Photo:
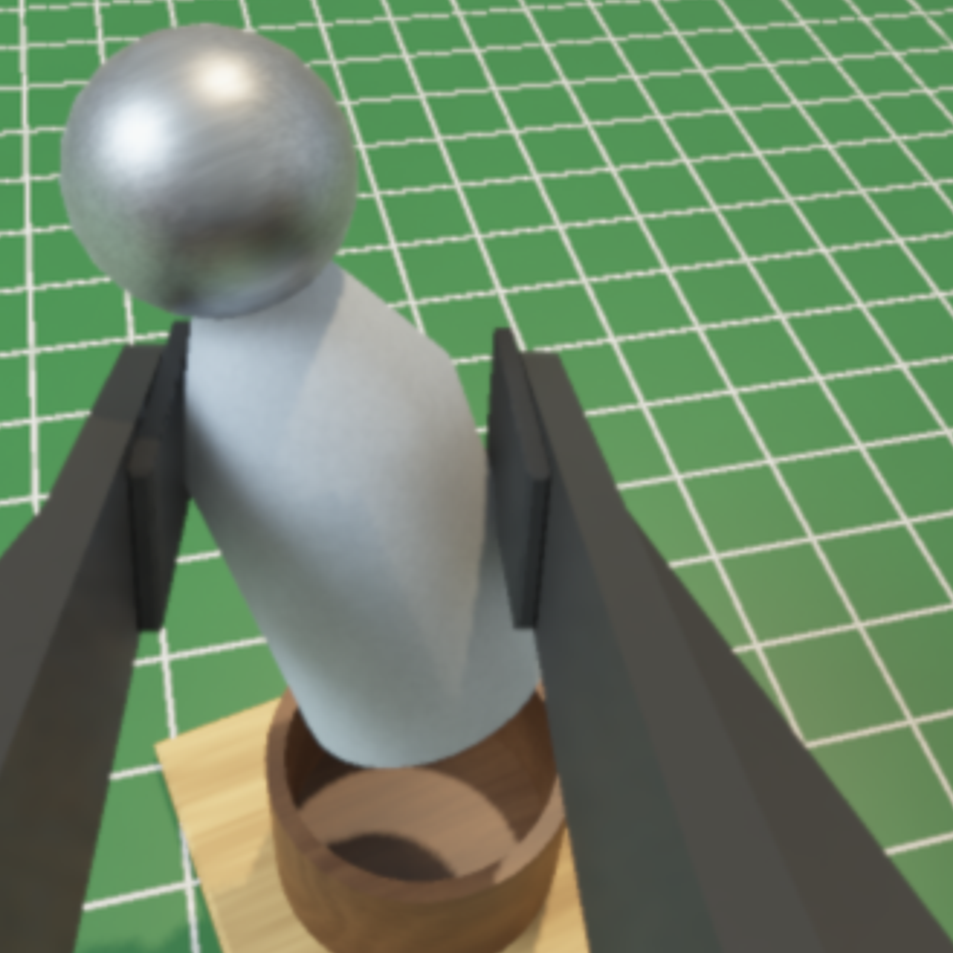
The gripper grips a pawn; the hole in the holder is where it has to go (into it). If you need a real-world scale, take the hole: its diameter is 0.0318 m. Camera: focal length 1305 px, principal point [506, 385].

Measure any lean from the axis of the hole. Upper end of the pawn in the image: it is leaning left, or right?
left
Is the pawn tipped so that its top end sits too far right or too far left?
left
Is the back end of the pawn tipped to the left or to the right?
left
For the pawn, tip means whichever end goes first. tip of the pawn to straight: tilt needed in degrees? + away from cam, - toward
+13.9°
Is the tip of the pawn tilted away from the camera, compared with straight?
No
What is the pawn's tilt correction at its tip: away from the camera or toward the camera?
The tip needs 13.9° away from the camera.
